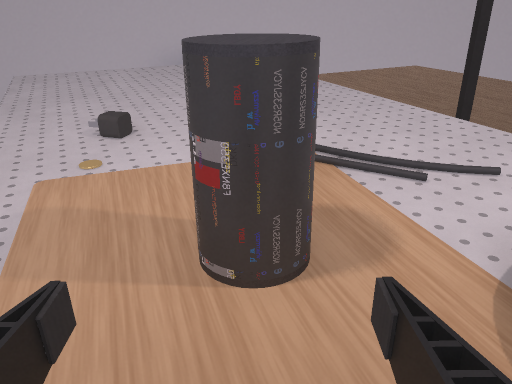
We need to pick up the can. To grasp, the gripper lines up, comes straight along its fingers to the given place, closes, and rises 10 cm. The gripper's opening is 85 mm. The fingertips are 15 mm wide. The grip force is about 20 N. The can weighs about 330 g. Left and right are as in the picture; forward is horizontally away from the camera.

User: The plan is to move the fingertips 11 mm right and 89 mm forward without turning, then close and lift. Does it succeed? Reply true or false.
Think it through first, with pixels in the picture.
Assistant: Open fingertips: (170, 179) and (348, 177)
Their height above the table: 61 mm
Way in: clear.
The fingers overlap it by 4 mm from their tips.
They only catch its edge, so the first finger pushes it aside.
Answer: false

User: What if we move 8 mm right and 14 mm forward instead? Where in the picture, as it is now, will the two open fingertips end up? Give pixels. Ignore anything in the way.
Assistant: (115, 272) and (386, 269)

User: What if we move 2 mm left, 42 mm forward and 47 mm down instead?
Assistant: (129, 327) and (331, 324)

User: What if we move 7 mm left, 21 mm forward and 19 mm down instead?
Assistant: (86, 306) and (330, 303)
